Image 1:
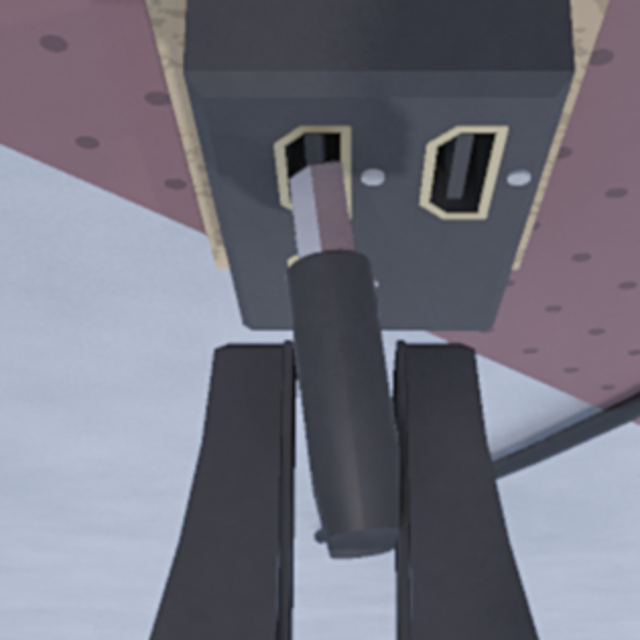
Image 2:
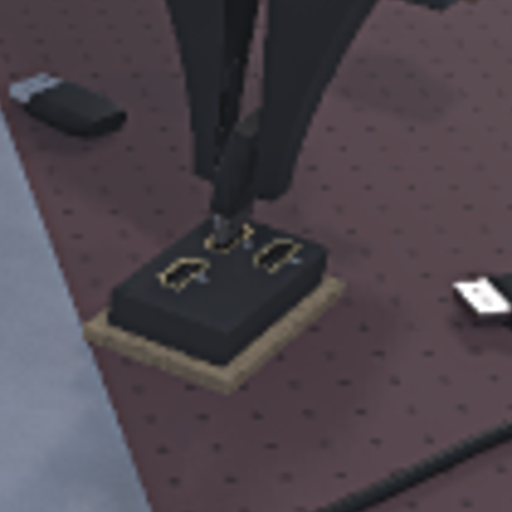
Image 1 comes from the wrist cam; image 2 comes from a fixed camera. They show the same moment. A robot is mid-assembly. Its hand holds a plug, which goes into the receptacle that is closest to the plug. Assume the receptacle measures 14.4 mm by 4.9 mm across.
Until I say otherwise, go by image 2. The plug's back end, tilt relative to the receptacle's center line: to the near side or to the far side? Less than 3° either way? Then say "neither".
Near side
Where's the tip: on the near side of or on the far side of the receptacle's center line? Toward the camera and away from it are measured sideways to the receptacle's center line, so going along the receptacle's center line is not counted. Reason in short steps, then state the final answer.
Image 2: tip at [228, 231], receptacle at [227, 237]
Image 1: tip at [316, 200], receptacle at [314, 175]
Let g be the gap along the axis, d the offset away from image 2's camera, and s the offset to the right in image 2
s ≈ -0.1 mm
In image 2 it looks 1.5 mm out along the axis: 0.89 g + 0.46 d = 1.5
In image 1 it looks 2.2 mm out along the axis: 0.87 g - 0.44 d - 0.22 s = 2.2
Solving: g = 2.1 mm, d = -0.8 mm
=> Near side
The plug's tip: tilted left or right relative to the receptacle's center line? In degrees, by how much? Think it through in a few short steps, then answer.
Tip at [228, 231]
30 mm back along its center line: [254, 126]
If it were straight, that would be at [243, 119]
The difference has a component of 12.4 px right
At about 4.26 px/mm, that's 12.4 / 4.26 = 2.9 mm
Its back end leans asin(2.9 / 30) = 6° that way, so its tip points left
=> Left, 6°
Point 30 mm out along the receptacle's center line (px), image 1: [310, 501]
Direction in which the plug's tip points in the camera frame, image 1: [-0.13, -0.96, 0.25]
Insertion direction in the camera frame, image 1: [0.00, -0.95, 0.30]
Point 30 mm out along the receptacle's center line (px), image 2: [242, 125]
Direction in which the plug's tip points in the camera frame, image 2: [-0.18, 0.82, 0.54]
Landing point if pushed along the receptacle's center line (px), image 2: [227, 238]
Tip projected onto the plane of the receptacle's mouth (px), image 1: [317, 179]
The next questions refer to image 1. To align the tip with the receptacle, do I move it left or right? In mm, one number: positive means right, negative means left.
-0.3
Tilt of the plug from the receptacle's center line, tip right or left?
Left
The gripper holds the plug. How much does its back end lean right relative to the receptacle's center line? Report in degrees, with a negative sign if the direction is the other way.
7
